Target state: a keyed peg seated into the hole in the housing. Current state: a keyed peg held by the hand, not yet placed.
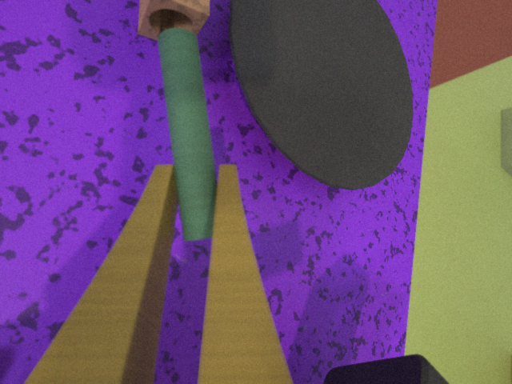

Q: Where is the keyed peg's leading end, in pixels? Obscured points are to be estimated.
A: (177, 39)
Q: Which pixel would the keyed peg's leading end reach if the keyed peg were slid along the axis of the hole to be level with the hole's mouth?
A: (178, 21)
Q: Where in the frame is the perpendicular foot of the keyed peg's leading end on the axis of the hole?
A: (171, 42)
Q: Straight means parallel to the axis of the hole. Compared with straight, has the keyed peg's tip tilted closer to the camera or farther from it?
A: Closer to the camera.
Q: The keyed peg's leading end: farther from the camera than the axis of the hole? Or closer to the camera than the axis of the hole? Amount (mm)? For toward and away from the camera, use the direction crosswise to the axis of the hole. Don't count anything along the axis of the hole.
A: Closer, 2 mm
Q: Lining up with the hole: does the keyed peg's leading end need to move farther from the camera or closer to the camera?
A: Farther
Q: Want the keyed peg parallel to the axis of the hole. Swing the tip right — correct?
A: Yes
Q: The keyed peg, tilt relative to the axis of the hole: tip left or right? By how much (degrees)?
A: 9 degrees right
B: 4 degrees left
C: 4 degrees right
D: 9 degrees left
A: D
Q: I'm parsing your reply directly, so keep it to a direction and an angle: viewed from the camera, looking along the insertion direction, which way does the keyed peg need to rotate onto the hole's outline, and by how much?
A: clockwise 31°
